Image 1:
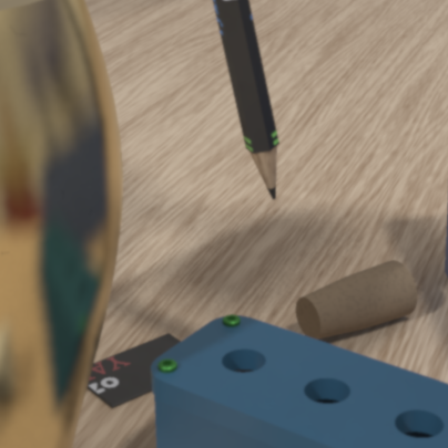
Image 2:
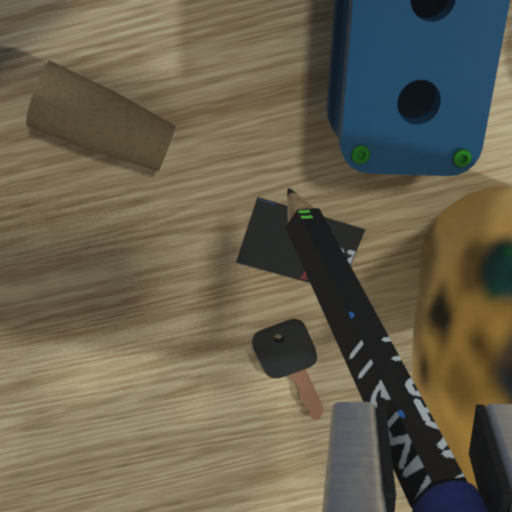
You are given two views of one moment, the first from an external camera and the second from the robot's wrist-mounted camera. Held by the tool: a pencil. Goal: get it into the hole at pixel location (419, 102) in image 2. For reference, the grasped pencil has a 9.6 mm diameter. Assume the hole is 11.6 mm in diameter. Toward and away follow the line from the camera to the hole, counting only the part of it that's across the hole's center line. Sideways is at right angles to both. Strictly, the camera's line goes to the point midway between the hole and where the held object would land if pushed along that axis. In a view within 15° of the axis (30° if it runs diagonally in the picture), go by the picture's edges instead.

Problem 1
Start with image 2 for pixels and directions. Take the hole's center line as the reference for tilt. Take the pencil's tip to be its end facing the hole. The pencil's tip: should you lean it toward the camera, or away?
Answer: away
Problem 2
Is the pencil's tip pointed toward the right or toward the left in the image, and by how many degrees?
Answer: Toward the left, 5°
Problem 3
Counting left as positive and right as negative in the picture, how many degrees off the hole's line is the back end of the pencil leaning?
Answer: -5°
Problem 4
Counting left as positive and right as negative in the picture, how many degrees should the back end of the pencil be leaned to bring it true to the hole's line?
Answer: 5°
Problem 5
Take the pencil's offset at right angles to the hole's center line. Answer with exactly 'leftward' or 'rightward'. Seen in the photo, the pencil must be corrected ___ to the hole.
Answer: rightward
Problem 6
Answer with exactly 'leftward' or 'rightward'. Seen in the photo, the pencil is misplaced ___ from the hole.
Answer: leftward
